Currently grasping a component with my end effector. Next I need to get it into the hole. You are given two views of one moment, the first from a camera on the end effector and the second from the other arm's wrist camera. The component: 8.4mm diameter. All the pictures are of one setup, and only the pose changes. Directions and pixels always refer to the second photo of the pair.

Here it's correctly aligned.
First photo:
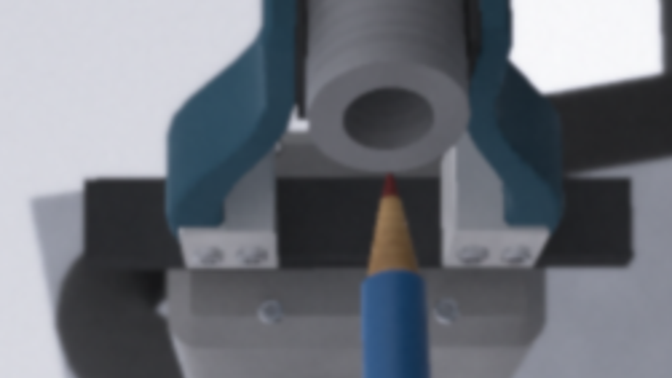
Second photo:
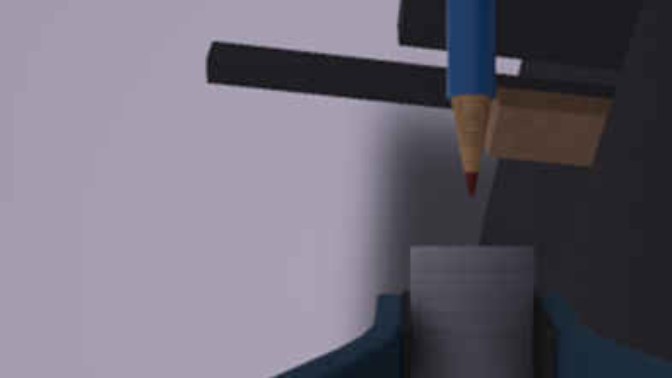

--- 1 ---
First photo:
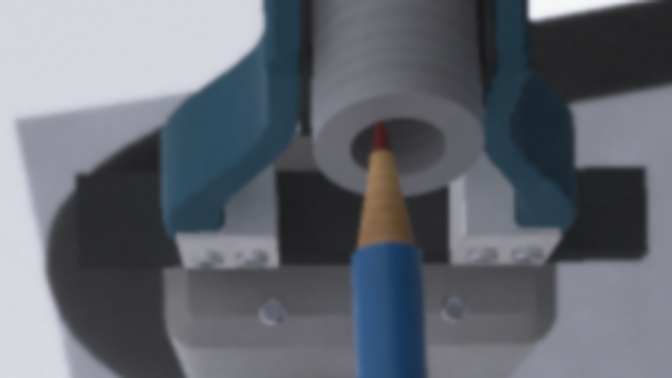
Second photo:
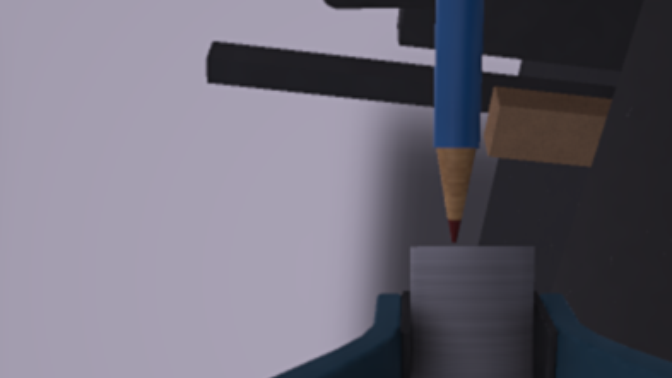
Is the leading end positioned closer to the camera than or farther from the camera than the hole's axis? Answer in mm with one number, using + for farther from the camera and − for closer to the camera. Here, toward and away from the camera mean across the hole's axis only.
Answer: 6

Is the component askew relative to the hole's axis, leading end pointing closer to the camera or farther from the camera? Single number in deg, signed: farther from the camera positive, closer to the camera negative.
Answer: 7

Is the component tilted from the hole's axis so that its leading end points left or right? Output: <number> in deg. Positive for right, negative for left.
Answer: -2

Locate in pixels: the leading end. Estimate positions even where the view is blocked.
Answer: (454, 242)

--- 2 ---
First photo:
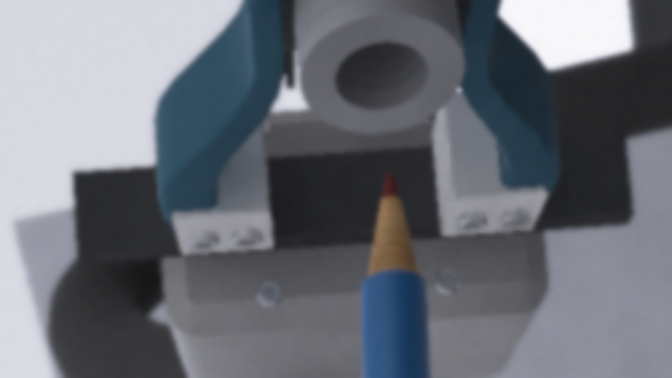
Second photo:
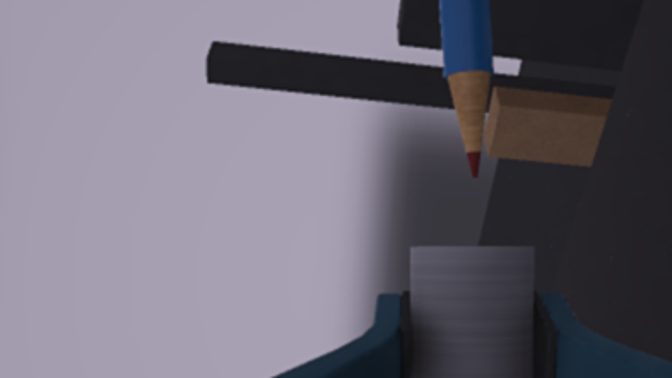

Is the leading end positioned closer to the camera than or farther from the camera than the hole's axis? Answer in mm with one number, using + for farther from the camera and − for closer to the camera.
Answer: -5

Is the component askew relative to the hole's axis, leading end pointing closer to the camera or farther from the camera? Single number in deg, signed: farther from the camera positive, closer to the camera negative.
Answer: 1

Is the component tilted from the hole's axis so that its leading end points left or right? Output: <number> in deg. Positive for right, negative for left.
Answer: 3

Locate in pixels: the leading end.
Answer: (475, 177)

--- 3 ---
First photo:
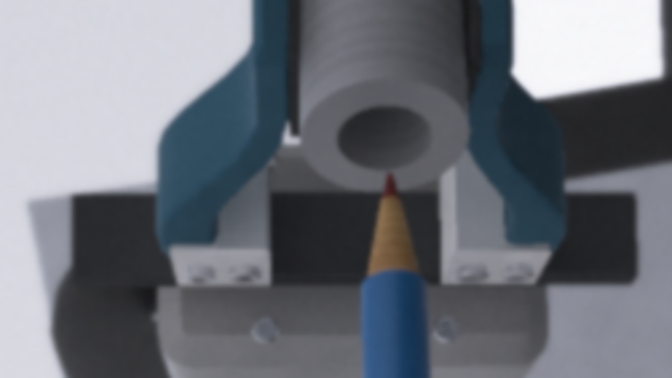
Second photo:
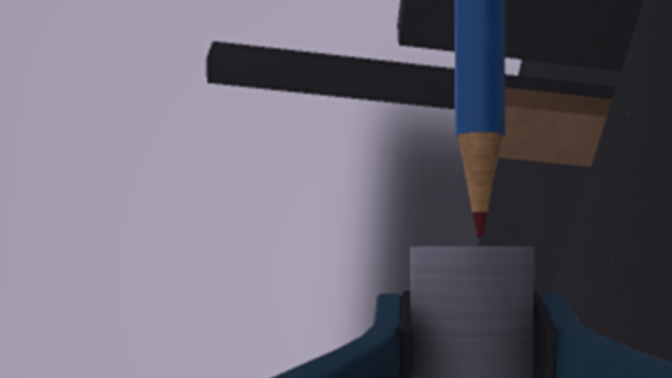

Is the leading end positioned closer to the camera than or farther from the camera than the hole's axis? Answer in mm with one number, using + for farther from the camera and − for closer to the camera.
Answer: -5

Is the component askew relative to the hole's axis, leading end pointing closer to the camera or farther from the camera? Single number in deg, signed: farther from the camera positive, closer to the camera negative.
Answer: 0

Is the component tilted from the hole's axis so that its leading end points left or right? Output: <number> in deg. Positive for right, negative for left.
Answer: 0

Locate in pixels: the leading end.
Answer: (479, 237)

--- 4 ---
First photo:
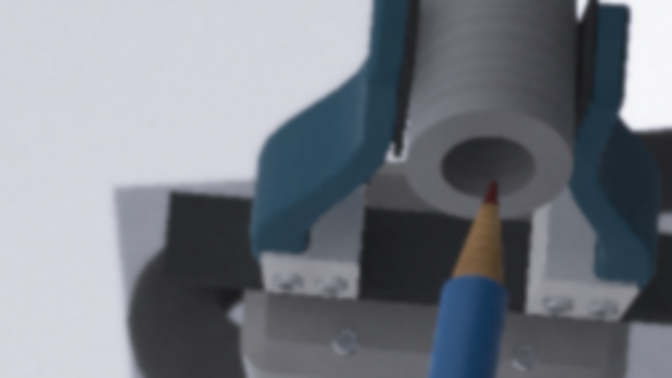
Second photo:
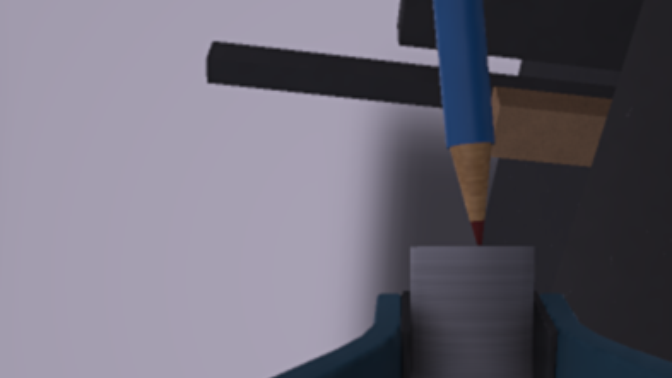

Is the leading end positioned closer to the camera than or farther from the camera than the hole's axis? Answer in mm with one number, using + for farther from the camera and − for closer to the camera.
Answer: -2

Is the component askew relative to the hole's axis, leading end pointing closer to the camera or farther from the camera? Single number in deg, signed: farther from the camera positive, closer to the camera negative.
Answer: 1

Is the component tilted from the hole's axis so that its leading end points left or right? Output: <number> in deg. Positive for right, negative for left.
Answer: 5

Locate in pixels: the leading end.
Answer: (479, 245)

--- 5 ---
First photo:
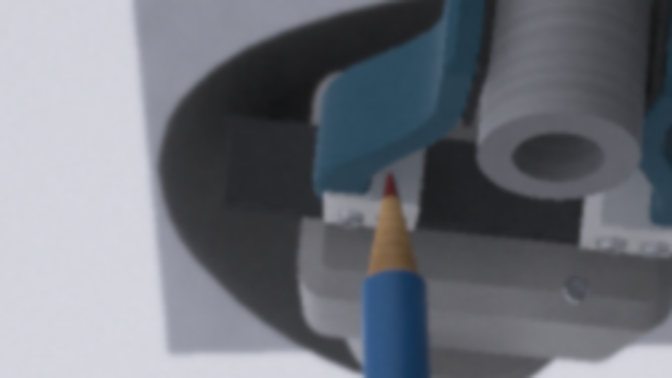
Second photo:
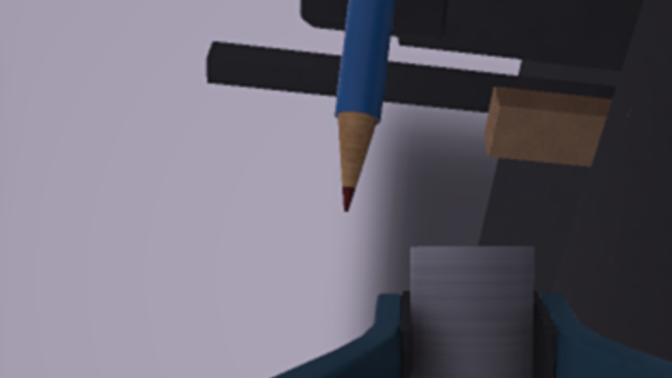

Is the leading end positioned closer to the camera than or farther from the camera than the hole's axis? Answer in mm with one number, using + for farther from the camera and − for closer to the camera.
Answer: 3

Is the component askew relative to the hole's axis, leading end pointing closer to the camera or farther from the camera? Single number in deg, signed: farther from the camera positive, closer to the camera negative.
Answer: -8

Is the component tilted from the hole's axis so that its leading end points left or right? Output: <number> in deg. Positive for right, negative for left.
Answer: -7

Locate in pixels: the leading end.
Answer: (346, 211)
